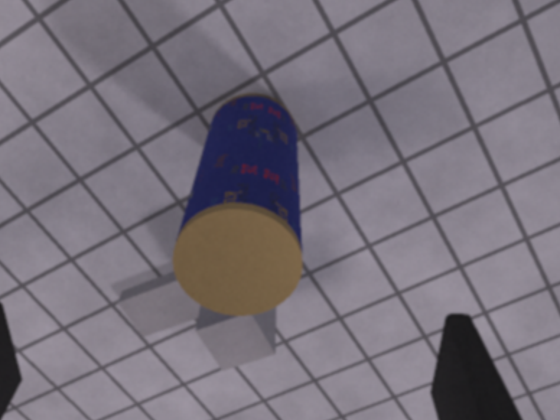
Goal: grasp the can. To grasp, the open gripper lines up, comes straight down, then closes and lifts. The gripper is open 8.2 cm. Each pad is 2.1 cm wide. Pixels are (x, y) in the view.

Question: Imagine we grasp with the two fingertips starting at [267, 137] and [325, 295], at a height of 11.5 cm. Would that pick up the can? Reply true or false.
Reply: false
